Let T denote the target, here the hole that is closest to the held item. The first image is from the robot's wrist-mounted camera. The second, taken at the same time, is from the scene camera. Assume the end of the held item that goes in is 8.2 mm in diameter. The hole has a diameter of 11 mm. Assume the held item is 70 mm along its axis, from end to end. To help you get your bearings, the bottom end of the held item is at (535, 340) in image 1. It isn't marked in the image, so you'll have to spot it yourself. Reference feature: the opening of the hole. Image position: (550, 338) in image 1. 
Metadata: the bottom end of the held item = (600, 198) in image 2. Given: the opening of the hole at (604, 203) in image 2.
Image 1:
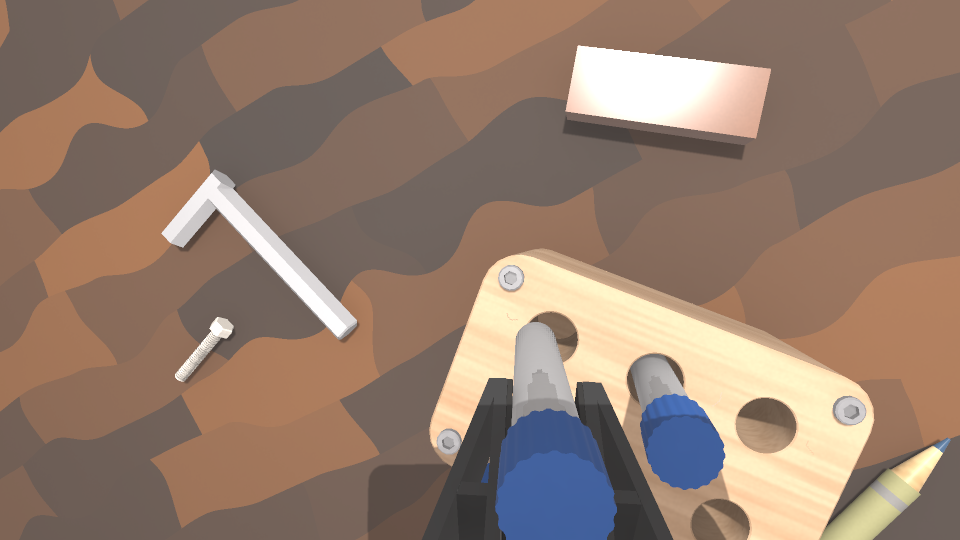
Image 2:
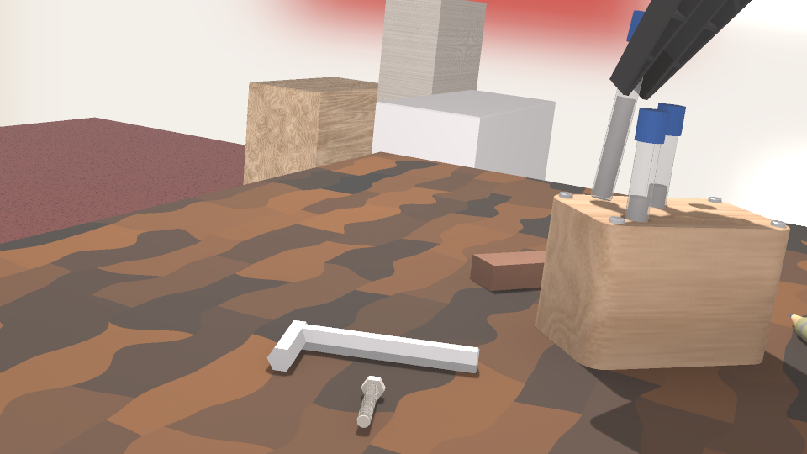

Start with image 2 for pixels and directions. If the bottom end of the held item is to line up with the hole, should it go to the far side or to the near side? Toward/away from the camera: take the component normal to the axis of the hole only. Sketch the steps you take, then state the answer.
Tip at (600, 198), hole at (604, 203)
Gap along the axis ≈ 2.1 mm
Pushed straight in, it lands at (600, 203)
Its miss has a component of 1.2 px to the near side
Scale that way ≈ 0.51 px/mm
Offset = 1.2 / 0.51 = 2.4 mm
Answer: far side

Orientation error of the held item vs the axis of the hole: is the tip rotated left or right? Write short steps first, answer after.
Tip at (600, 198)
30 mm back along its center line: (620, 120)
If it were straight, that would be at (613, 119)
The difference has a component of 7.5 px right
At about 2.76 px/mm, that's 7.5 / 2.76 = 2.7 mm
Its back end leans asin(2.7 / 30) = 5° that way, so its tip points left
Answer: left

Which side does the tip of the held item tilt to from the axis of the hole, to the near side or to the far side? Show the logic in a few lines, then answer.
If it were straight, the held item would be seen about 79° from end-on
It's seen about 84° from end-on
Its back end leans 84 - 79 = 5° to the far side, so its tip points to the near side
Answer: near side
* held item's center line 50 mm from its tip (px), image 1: (545, 427)
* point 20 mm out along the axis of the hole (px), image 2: (612, 151)
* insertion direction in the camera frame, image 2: [-0.10, 0.97, 0.24]
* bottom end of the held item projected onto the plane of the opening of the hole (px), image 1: (536, 339)
